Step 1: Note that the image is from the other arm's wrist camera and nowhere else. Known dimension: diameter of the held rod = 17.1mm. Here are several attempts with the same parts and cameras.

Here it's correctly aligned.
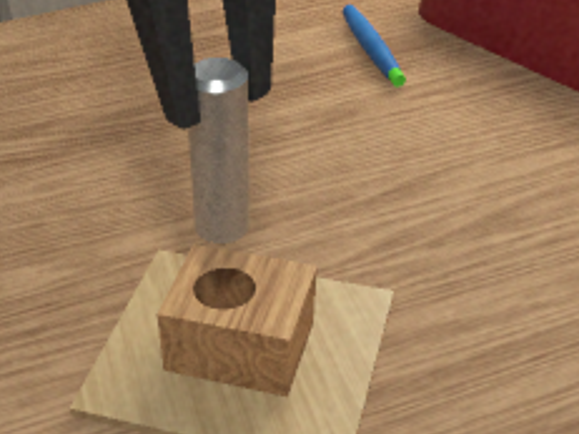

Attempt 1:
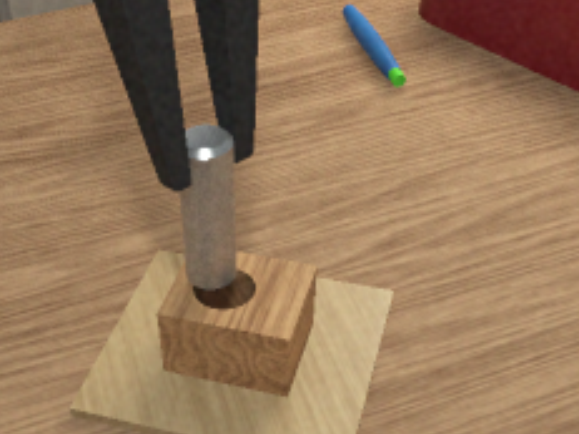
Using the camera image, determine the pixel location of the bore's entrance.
(224, 288)

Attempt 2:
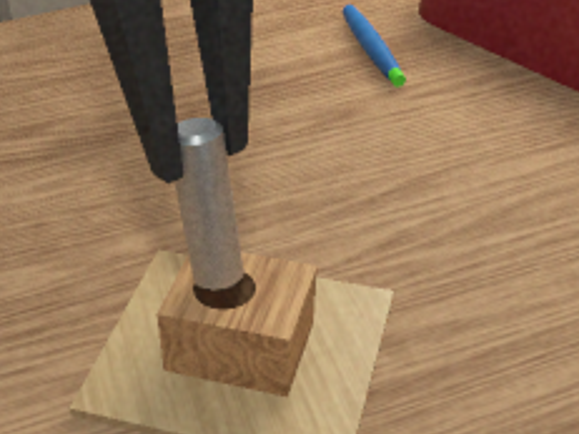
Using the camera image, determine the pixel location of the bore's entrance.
(224, 288)

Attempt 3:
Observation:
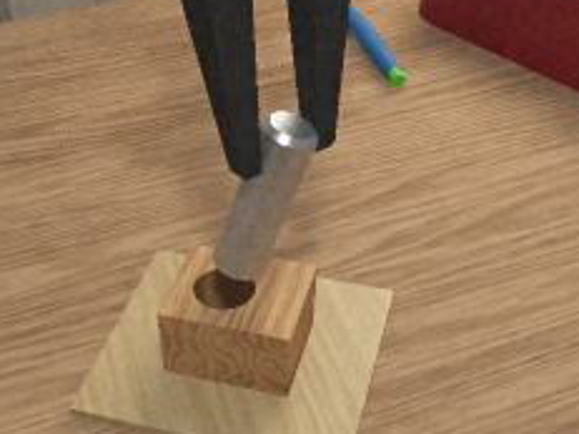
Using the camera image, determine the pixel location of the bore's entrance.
(224, 288)

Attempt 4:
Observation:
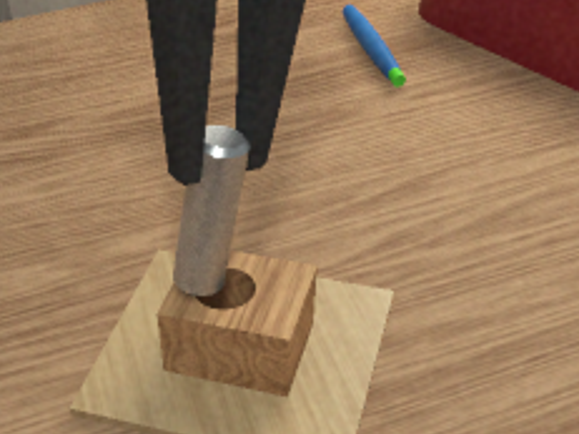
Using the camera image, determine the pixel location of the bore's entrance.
(224, 288)
